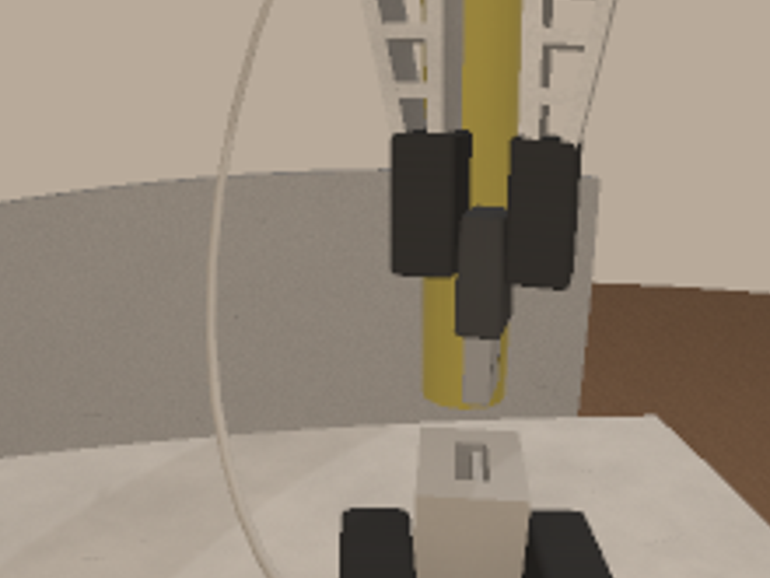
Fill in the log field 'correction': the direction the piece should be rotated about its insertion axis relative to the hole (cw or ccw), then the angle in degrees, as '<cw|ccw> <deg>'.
ccw 11

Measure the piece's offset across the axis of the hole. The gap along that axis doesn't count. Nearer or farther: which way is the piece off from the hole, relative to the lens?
Farther

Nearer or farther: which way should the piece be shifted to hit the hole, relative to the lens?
Nearer

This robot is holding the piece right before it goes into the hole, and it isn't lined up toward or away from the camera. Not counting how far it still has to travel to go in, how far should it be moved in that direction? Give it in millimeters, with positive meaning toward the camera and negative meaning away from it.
+27.1 mm
